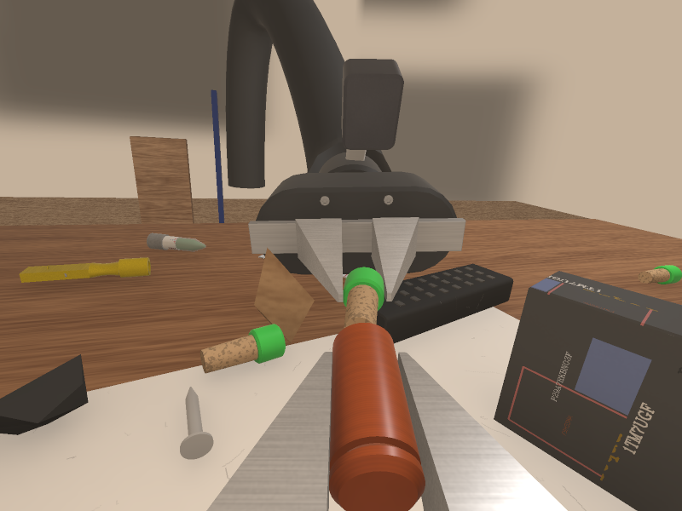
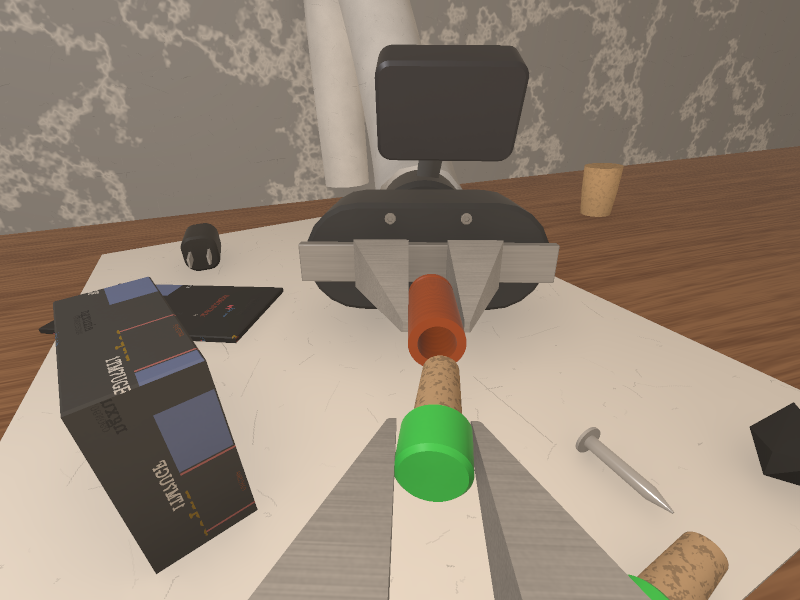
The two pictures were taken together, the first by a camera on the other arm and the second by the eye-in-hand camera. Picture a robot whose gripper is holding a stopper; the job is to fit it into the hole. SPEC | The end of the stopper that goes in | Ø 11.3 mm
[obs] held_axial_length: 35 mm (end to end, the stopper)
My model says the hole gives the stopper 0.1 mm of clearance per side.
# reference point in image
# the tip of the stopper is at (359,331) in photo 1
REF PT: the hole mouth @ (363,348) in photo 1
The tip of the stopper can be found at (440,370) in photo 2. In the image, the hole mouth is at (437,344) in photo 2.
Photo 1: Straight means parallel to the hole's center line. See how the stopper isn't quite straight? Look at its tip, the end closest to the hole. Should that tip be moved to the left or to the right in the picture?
Right
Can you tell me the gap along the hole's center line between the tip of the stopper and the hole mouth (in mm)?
10.9 mm
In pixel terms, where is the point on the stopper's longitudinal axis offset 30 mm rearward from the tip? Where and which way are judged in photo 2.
(434,457)
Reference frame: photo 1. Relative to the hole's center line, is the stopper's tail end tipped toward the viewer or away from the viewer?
Away
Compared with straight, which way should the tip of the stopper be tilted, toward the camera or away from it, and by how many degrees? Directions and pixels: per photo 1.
Away from the camera, 4°
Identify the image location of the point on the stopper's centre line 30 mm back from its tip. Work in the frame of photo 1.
(363,289)
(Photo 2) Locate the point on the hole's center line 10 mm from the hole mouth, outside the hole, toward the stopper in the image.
(439,362)
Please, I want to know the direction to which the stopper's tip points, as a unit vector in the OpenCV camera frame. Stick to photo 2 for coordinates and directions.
[0.14, -0.44, 0.89]
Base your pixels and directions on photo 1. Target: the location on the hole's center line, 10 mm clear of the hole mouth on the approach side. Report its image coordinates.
(361,327)
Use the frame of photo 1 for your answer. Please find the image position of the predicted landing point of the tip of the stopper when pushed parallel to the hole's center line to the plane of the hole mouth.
(361,354)
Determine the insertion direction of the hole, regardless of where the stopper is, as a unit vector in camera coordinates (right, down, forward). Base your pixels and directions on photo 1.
[0.00, 0.41, -0.91]
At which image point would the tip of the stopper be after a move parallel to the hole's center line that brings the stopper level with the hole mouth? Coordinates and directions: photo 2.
(438,350)
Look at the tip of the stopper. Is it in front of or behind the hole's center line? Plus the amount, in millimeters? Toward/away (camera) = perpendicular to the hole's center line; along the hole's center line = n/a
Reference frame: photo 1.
Behind, 2.1 mm
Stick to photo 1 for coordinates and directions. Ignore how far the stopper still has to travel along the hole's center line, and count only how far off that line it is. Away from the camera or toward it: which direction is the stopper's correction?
Toward the camera.
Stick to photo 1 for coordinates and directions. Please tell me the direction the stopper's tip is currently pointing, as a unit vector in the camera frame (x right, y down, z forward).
[-0.11, 0.36, -0.93]
